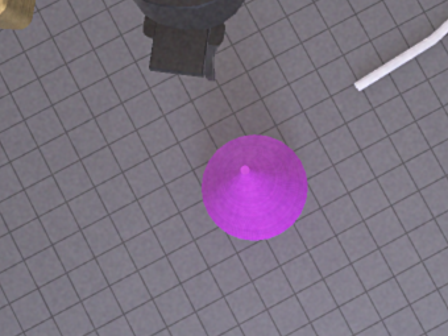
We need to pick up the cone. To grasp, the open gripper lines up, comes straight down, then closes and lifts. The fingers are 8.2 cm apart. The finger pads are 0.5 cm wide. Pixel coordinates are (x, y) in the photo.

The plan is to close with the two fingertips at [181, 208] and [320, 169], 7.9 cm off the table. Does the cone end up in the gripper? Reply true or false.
false
